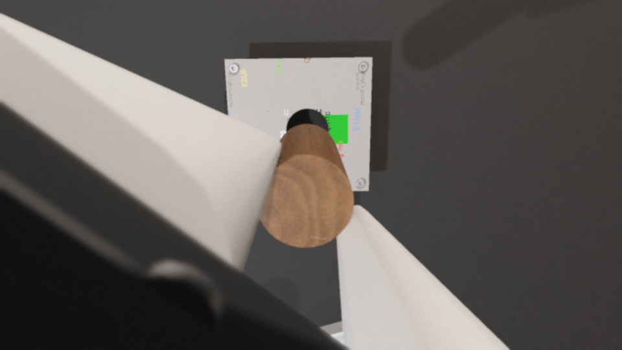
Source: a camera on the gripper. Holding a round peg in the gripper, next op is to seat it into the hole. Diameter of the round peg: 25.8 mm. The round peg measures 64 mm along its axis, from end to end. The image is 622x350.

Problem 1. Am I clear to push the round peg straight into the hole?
Yes. It's lined up and straight, so slide it straight in.
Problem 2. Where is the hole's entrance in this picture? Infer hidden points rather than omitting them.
(307, 130)
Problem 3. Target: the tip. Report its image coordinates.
(307, 154)
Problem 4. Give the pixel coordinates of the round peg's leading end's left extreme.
(276, 154)
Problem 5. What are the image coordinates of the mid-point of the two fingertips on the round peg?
(309, 187)
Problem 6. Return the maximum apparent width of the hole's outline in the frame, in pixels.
43 px
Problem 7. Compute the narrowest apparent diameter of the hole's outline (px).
42 px
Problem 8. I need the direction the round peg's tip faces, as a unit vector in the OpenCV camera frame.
[0.00, -0.27, 0.96]
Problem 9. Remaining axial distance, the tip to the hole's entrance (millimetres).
Unclear when looking along the axis: roughly 62 to 88 mm. A side view would help.
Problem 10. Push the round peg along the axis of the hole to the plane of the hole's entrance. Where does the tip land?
(308, 129)
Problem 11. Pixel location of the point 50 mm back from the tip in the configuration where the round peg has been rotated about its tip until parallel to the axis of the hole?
(305, 186)
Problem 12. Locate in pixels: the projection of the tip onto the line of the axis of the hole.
(306, 155)
